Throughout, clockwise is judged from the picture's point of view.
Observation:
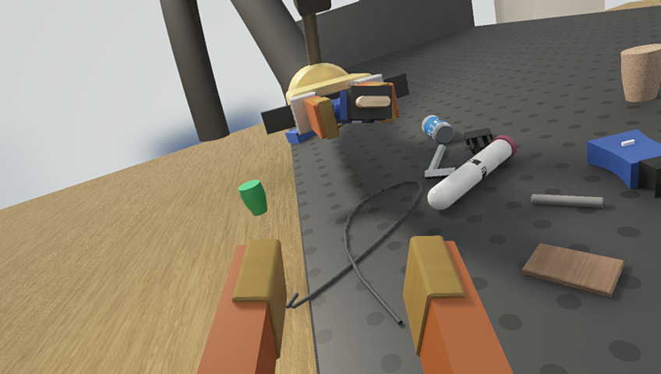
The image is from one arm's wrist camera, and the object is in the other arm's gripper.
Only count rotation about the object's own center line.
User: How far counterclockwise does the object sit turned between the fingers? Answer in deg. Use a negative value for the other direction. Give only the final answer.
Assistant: -15

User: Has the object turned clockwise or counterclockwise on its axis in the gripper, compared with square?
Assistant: clockwise
